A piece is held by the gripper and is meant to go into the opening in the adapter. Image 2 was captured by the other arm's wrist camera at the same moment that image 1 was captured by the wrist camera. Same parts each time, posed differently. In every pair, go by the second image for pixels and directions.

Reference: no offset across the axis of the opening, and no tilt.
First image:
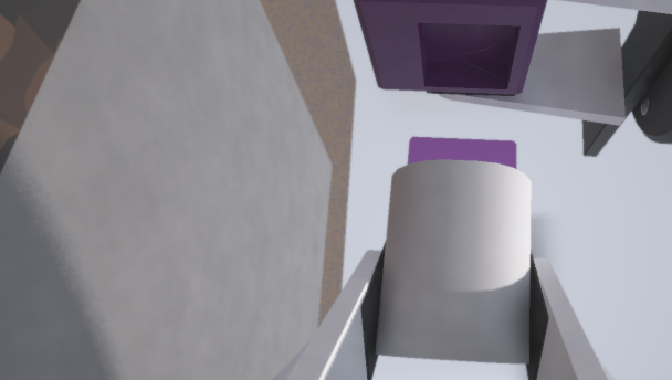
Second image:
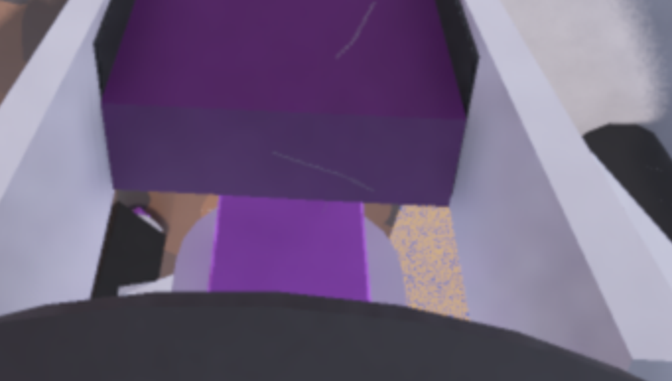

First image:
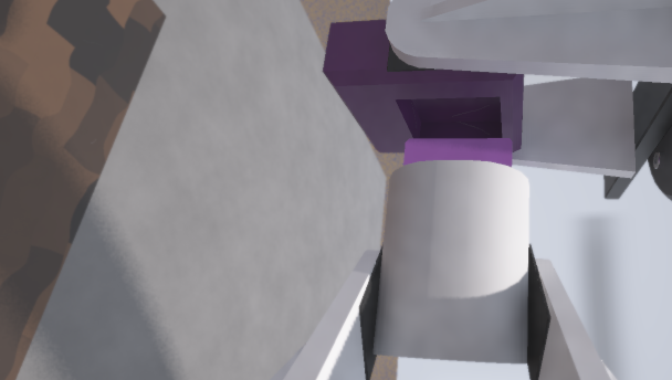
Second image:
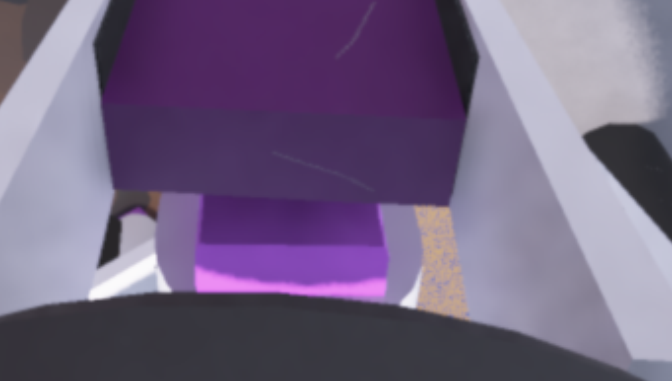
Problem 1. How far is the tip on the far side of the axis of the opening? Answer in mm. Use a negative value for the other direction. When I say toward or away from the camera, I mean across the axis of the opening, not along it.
-3.1
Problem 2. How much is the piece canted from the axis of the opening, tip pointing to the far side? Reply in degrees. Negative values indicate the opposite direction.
+1
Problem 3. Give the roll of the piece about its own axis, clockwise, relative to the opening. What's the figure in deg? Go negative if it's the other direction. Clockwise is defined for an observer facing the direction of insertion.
+3
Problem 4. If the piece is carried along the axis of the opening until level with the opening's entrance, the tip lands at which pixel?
(290, 120)

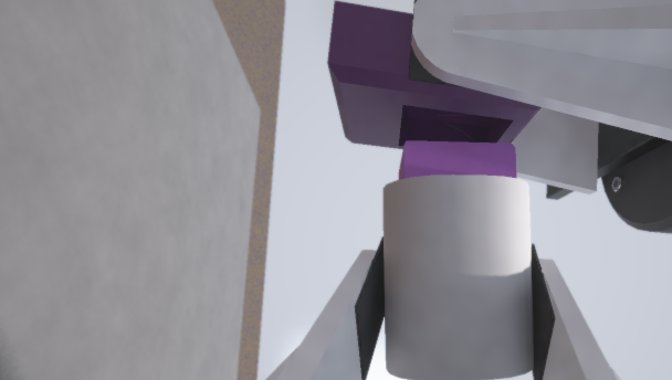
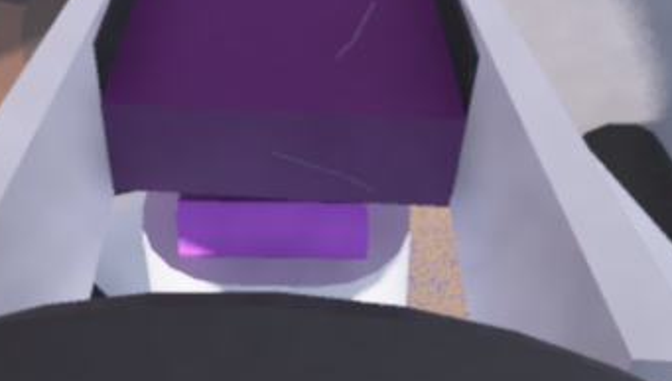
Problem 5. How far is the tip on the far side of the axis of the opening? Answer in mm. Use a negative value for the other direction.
-0.2
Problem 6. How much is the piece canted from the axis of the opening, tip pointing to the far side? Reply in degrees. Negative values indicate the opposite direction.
+6
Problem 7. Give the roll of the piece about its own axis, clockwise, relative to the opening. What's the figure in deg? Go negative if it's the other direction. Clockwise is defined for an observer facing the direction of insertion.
+1
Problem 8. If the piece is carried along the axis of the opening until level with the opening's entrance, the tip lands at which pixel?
(273, 104)

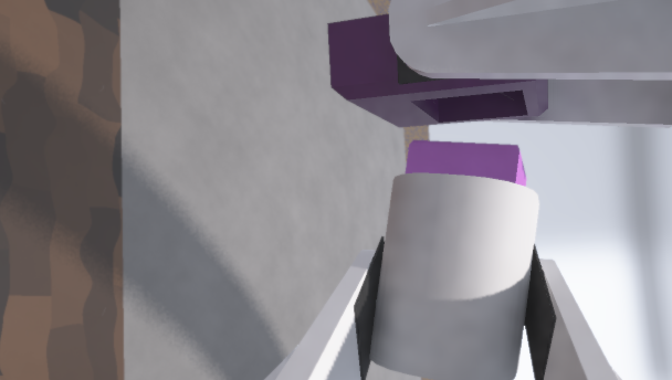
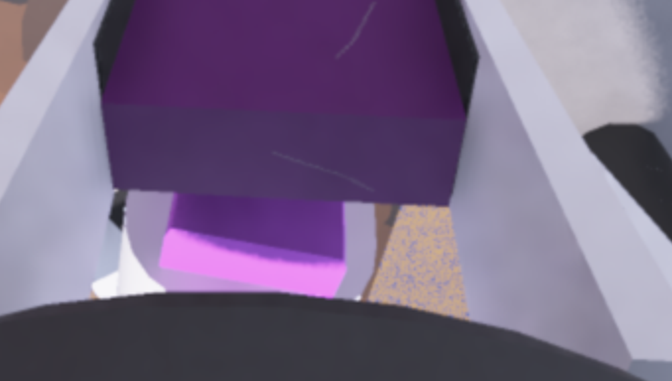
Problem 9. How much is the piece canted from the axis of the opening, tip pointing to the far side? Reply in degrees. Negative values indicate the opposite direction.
-7
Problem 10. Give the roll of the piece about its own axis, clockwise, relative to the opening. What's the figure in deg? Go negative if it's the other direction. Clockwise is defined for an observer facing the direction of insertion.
-1
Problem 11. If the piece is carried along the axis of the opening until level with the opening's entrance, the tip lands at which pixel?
(264, 104)
